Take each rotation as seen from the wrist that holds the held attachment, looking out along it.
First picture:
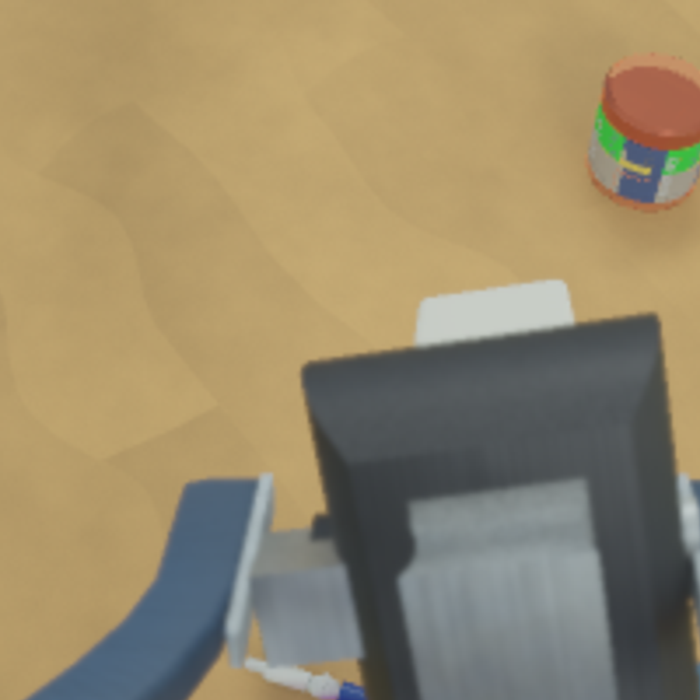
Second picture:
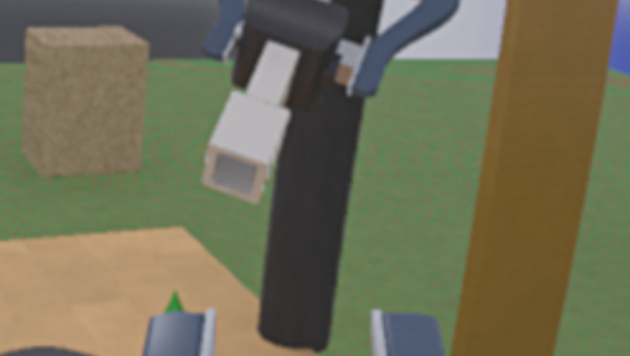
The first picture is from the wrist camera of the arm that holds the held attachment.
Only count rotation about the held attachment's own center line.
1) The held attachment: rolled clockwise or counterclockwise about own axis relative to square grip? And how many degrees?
Counterclockwise, 9 degrees

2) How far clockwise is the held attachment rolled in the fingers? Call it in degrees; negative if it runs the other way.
-9

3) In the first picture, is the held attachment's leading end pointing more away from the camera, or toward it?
Away
